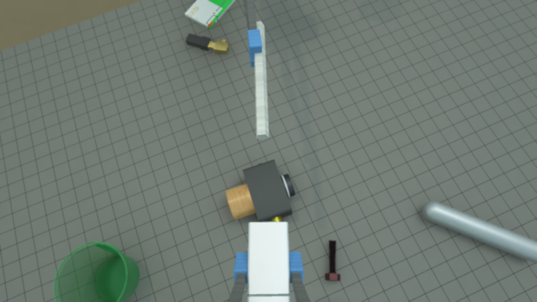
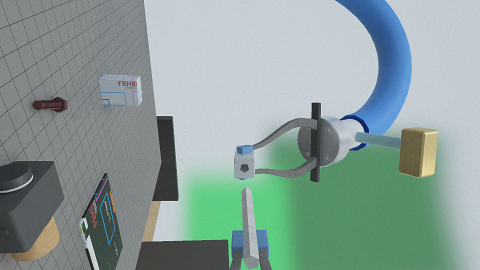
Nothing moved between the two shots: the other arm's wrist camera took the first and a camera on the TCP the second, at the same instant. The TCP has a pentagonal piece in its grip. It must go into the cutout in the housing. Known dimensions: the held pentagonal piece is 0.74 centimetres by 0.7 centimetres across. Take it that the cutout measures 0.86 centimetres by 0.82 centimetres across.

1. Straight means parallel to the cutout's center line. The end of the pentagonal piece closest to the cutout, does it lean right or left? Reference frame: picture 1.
It leans right.

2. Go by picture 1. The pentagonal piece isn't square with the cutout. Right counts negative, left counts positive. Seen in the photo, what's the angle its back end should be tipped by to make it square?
-2°

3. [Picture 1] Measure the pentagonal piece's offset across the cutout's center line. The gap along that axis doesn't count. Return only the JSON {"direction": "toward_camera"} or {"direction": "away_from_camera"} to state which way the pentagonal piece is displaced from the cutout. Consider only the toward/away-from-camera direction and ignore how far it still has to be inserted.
{"direction": "toward_camera"}

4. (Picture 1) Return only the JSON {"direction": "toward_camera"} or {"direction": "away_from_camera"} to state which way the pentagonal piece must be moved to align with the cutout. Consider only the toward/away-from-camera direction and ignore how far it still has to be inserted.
{"direction": "away_from_camera"}

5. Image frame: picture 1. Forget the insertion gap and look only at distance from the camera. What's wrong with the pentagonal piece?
Too close to the camera.

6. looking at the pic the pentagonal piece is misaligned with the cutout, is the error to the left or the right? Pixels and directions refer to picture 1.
to the left
